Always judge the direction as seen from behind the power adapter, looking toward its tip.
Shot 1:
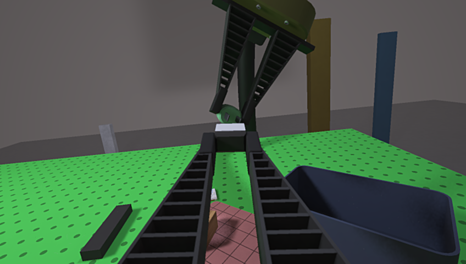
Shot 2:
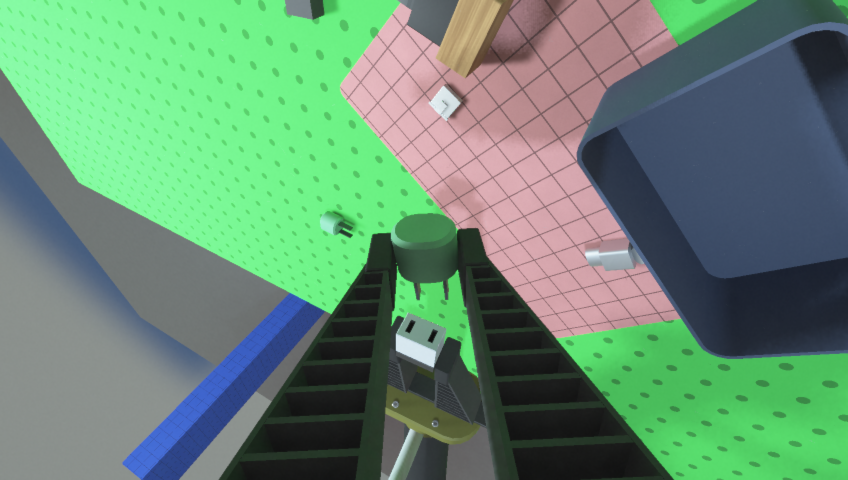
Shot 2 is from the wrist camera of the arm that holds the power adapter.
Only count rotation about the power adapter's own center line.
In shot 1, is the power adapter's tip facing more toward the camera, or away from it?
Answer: Toward
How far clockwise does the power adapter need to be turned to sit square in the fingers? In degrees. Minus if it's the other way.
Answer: -6
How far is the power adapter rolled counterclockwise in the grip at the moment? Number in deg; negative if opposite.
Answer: -6
